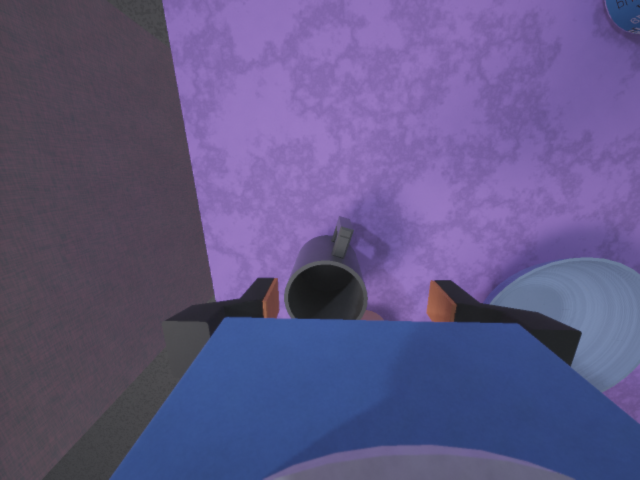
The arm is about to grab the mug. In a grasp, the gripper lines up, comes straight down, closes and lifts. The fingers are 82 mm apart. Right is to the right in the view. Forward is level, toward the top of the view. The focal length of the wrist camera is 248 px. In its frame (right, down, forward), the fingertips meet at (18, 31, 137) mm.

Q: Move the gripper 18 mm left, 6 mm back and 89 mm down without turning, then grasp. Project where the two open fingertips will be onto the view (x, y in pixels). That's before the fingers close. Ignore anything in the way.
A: (279, 252) and (369, 253)

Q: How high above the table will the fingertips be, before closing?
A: 66 mm

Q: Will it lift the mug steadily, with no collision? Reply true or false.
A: true
